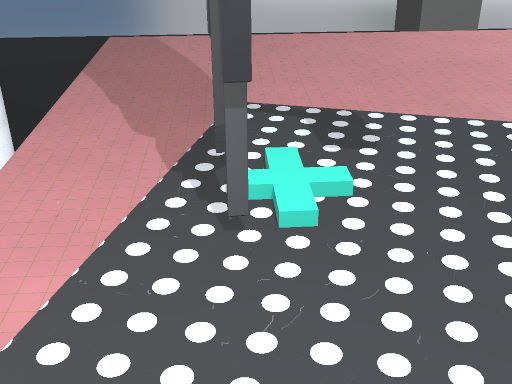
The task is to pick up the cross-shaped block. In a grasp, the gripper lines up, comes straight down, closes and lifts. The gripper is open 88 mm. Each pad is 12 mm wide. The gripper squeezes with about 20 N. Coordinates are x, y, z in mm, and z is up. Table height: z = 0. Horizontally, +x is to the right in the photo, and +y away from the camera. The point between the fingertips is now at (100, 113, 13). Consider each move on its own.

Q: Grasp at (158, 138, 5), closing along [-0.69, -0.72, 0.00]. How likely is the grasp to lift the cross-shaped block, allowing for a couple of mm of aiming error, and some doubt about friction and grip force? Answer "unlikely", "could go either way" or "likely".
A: unlikely

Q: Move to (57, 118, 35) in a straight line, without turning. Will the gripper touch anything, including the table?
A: No

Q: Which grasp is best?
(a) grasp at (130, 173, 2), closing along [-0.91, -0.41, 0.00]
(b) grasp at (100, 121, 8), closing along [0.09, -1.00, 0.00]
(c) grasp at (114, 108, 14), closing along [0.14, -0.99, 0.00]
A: (b)
